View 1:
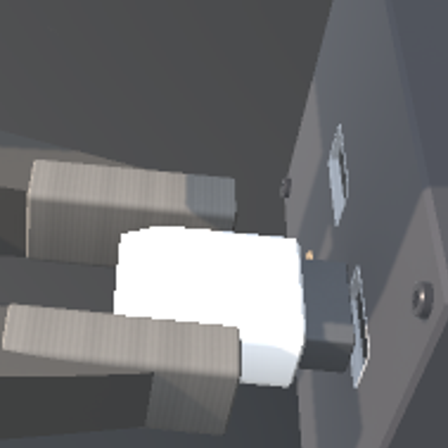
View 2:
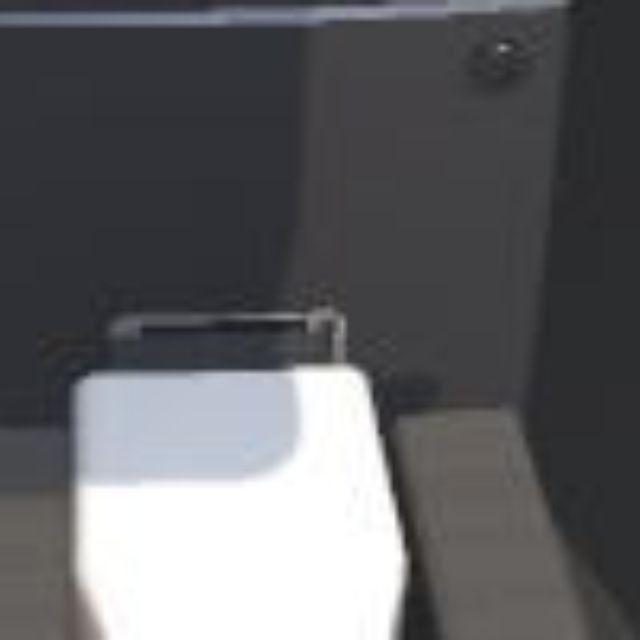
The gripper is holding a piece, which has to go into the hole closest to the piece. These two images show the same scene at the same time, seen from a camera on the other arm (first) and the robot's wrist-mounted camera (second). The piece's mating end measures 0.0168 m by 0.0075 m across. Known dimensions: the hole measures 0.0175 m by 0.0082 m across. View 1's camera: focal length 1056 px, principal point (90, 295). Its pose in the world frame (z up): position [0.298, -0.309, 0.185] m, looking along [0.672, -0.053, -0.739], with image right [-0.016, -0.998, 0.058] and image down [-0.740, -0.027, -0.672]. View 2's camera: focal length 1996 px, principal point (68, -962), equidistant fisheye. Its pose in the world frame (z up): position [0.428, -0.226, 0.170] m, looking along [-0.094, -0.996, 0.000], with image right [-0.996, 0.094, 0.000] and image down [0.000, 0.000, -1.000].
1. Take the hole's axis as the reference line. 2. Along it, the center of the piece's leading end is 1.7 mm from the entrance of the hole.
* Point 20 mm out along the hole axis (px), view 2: (245, 515)
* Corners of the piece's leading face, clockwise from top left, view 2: (106, 334), (320, 327), (315, 397), (105, 403)
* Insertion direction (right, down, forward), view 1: [1.00, 0.10, -0.01]
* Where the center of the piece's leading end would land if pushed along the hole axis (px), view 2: (211, 355)
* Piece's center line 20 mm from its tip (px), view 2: (229, 526)
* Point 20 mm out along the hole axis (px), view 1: (226, 313)
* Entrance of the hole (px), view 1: (356, 326)
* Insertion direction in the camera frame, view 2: [0.00, 0.00, 1.00]
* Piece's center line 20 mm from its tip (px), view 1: (216, 304)
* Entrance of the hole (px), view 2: (226, 359)

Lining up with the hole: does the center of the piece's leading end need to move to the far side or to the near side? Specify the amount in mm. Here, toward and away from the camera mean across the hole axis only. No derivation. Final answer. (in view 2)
Far side, 1 mm
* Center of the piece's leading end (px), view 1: (345, 316)
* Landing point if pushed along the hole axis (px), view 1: (356, 317)

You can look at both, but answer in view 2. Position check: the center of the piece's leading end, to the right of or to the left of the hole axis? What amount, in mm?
Left, 1 mm

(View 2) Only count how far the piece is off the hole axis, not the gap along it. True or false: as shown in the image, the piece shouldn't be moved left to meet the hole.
True
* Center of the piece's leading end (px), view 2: (212, 367)
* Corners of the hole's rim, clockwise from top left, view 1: (357, 266), (369, 353), (355, 388), (345, 301)
